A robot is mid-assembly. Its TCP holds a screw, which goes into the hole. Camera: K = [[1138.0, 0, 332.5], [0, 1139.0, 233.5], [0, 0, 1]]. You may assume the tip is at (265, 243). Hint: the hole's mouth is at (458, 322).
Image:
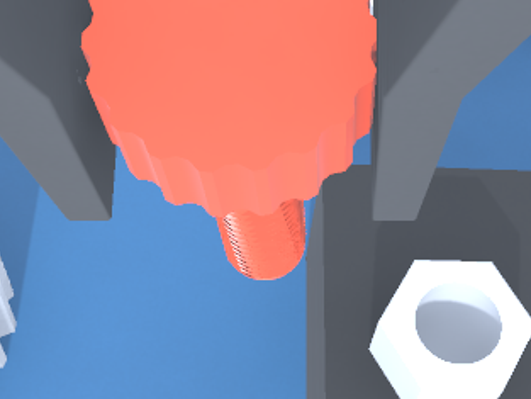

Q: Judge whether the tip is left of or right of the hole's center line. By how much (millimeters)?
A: 30 mm left
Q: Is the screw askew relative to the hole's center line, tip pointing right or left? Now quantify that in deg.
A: 4° right
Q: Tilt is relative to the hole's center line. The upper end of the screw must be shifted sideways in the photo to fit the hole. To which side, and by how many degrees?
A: Right, 4°
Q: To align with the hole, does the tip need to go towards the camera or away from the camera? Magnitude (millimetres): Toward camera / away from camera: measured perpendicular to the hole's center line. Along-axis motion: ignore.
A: 2 mm towards
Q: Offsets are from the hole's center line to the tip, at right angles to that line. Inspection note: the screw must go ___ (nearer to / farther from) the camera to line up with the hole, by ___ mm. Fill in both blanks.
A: Nearer to, 2 mm
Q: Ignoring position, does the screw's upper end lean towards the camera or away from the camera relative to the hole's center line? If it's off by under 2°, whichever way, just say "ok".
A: Towards
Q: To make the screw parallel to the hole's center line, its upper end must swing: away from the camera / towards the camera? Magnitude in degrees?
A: 8° away
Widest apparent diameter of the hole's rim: 89 px
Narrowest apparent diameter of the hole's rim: 80 px
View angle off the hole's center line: 25°
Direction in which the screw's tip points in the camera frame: [0.00, 0.34, 0.94]
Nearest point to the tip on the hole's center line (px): (462, 313)
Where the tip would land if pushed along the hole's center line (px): (264, 253)
